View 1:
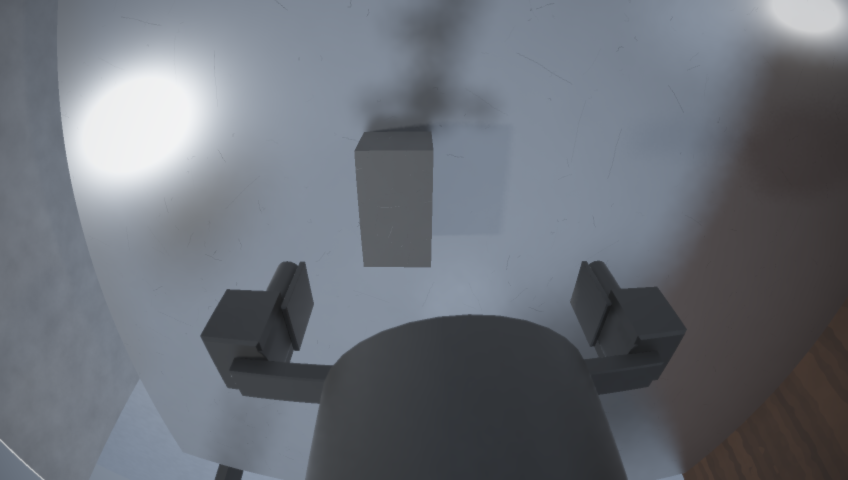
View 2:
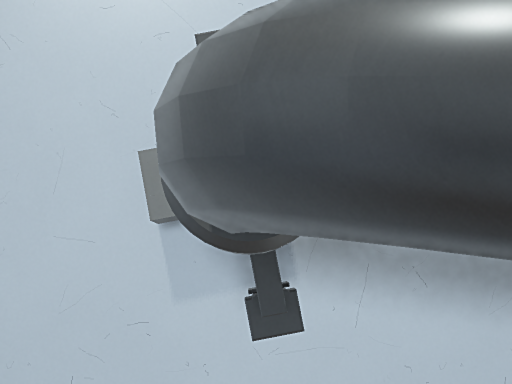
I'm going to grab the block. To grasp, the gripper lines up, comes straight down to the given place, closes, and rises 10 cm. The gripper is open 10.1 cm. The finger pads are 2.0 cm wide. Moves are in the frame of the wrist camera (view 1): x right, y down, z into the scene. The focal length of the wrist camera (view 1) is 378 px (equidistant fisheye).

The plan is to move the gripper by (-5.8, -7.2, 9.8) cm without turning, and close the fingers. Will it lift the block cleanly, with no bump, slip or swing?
No

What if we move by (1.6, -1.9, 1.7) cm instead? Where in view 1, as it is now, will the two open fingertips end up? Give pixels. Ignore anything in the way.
(358, 233) and (593, 233)

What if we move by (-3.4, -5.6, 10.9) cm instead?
(310, 180) and (461, 179)
